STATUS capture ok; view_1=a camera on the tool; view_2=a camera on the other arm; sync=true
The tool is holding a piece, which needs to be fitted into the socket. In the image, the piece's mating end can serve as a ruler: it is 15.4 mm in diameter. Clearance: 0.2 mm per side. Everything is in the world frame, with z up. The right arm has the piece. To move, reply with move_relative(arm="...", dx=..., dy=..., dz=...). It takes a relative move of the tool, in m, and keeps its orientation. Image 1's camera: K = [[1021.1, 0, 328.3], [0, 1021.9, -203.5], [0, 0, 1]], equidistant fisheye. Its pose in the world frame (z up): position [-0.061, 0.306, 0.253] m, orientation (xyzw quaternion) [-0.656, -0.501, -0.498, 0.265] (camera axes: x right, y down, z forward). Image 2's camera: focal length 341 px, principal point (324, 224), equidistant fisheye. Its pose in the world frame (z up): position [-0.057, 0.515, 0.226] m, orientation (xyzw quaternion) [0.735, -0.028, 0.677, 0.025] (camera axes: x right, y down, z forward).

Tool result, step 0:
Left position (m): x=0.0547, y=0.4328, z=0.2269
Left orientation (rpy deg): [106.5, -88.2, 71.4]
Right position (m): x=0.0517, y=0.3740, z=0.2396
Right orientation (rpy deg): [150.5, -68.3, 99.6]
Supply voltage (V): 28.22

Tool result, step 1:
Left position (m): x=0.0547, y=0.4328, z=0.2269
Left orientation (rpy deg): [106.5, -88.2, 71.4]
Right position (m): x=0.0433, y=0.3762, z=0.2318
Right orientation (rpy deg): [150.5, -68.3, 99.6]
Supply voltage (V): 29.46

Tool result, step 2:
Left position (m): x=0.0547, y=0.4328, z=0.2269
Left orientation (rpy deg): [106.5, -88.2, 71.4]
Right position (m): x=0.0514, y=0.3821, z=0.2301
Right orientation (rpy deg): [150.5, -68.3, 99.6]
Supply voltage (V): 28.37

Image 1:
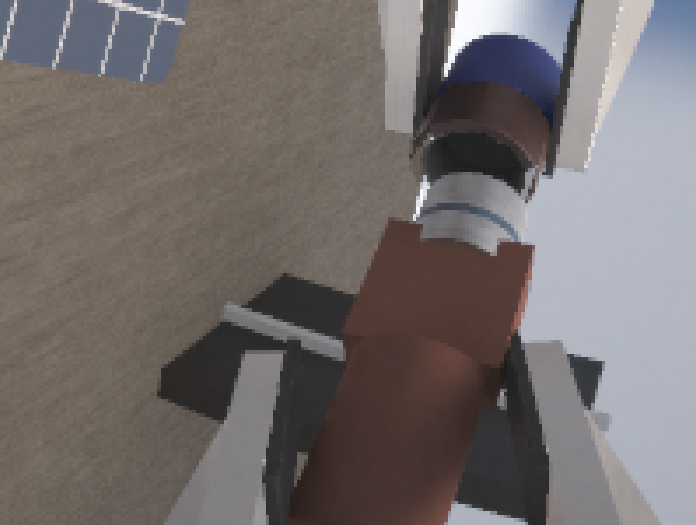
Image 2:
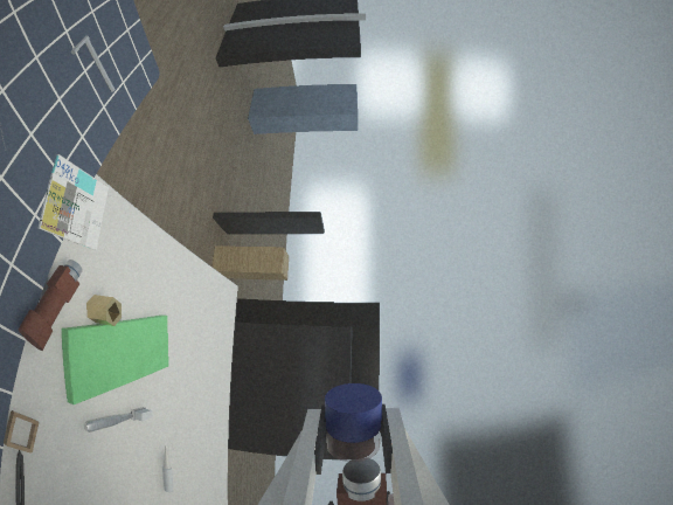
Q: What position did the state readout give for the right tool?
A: x=0.0514, y=0.3821, z=0.2301
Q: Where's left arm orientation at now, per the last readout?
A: [106.5, -88.2, 71.4]
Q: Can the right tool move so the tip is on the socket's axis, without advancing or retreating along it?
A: move_relative(arm="right", dx=0.0037, dy=-0.0001, dz=-0.0033)
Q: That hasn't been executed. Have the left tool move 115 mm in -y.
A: move_relative(arm="left", dx=0.0000, dy=-0.1150, dz=0.0000)
